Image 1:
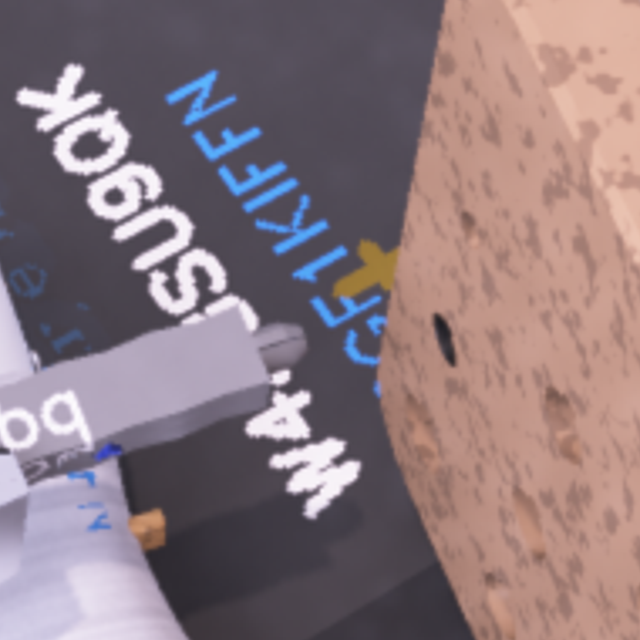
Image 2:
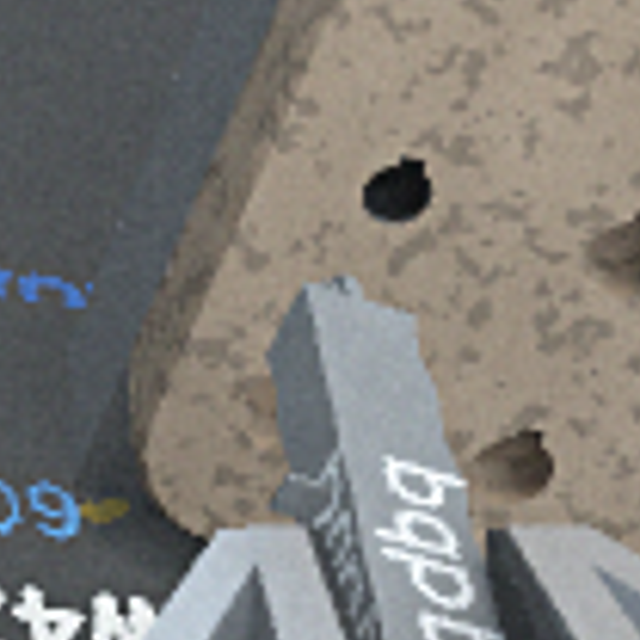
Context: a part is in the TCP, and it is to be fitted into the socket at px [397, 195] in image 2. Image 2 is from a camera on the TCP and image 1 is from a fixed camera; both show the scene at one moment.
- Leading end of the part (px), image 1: (302, 339)
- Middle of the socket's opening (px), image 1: (444, 340)
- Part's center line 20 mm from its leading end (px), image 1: (105, 405)
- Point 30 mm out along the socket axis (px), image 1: (147, 442)
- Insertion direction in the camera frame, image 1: [0.93, -0.31, 0.21]
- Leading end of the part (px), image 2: (329, 294)
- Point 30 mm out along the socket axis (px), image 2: (474, 439)
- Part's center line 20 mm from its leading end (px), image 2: (371, 472)
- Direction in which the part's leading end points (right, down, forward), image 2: [-0.01, -0.45, 0.89]
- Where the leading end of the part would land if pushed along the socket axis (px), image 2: (308, 208)
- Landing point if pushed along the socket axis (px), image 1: (416, 300)
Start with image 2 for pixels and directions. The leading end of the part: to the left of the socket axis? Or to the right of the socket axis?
Left
